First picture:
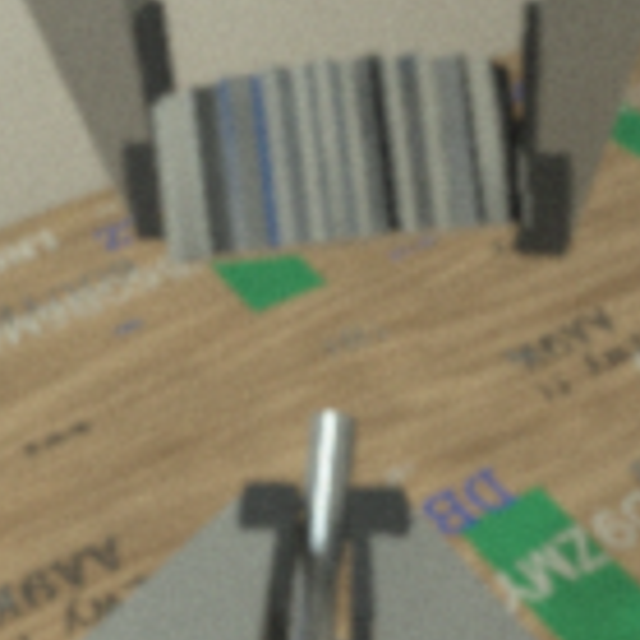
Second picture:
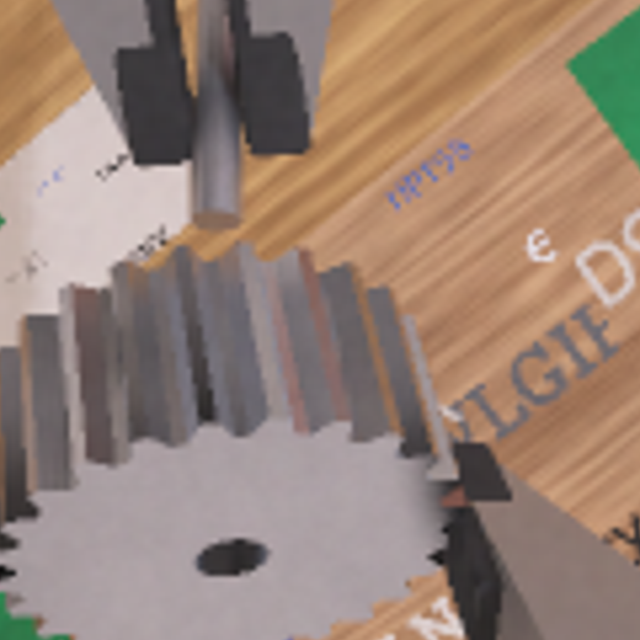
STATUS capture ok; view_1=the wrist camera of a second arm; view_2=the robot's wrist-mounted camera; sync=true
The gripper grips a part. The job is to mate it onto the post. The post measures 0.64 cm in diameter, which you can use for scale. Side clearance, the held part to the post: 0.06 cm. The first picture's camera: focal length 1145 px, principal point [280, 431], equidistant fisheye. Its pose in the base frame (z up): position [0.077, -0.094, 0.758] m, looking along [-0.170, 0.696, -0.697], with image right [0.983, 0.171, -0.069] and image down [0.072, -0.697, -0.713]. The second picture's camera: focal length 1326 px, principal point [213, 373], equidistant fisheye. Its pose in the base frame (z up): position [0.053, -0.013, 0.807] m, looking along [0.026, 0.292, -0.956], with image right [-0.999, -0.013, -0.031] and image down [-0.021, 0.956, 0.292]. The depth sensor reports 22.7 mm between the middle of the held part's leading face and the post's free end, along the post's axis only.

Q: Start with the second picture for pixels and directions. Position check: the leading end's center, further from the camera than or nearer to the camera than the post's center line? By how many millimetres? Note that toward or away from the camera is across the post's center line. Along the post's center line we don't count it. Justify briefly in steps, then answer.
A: The second picture: leading end at [205, 393], post at [215, 221]
The first picture: leading end at [349, 244], post at [334, 417]
Let g be the gap along the axis, d the offset away from the second picture's camera, and s the offset to the right in the second picture
s ≈ -0.6 mm
In the second picture it looks 18.9 mm out along the axis: 0.92 g + 0.39 d = 18.9
In the first picture it looks 23.3 mm out along the axis: 0.98 g - 0.21 d - 0.03 s = 23.3
Solving: g = 22.7 mm, d = -5.0 mm
=> 5.0 mm nearer
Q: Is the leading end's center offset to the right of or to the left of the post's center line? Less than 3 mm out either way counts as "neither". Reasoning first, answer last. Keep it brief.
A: Leading end at [205, 393], post at [215, 221]
Gap along the axis ≈ 22.7 mm
Pushed straight on, it lands at [211, 203]
Its miss has a component of 4.8 px to the left
Scale that way ≈ 8.55 px/mm
Offset = 4.8 / 8.55 = 0.6 mm
=> neither
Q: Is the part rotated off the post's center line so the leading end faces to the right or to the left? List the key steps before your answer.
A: Leading end at [205, 393]
20 mm back along its center line: [230, 551]
If it were straight, that would be at [199, 575]
The difference has a component of 29.4 px to the right
At about 9.63 px/mm, that's 29.4 / 9.63 = 3.1 mm
Its rear end leans asin(3.1 / 20) = 9° that way, so its leading end points to the left
=> left
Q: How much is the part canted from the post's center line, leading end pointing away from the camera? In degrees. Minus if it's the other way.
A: 21
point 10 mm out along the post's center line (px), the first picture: [341, 345]
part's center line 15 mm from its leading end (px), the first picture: [336, 134]
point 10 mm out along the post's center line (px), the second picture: [212, 300]
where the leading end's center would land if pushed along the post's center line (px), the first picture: [333, 408]
